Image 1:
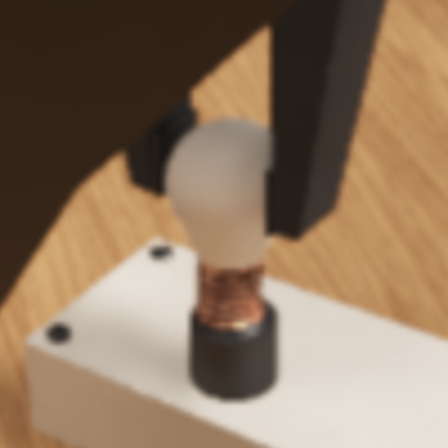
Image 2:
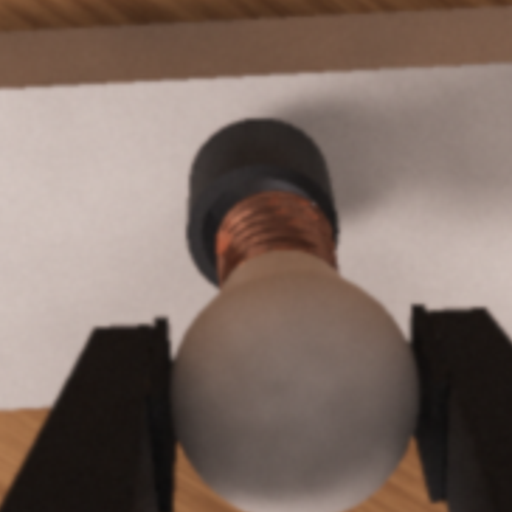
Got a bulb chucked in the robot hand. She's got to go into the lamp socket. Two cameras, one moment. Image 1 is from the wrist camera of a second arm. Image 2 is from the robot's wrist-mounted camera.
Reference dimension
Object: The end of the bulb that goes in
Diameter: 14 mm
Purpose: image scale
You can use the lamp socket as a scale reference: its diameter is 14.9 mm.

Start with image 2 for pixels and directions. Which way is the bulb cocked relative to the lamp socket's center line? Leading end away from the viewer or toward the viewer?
Toward

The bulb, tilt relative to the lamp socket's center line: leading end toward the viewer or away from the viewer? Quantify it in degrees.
Toward, 4°

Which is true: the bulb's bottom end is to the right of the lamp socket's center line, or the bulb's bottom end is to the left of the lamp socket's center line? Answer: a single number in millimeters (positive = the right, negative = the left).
1.3

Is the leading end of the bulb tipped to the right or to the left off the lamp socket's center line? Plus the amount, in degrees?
Left, 1°

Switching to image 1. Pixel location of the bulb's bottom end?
(228, 312)

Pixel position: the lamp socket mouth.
(233, 317)

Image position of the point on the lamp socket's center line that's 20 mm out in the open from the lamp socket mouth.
(232, 233)

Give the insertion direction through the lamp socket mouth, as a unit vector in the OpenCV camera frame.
[0.11, 0.80, 0.59]

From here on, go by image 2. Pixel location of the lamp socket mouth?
(263, 234)

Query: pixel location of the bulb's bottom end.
(274, 237)

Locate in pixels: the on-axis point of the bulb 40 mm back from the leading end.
(303, 465)

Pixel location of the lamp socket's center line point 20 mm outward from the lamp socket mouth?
(269, 321)

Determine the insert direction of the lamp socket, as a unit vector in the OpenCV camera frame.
[-0.04, -0.44, 0.90]

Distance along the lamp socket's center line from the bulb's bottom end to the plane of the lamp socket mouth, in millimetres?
0.6 mm

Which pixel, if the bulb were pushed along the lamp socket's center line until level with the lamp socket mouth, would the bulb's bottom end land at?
(274, 234)

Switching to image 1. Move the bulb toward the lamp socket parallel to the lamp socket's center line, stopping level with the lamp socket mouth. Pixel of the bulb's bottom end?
(228, 314)
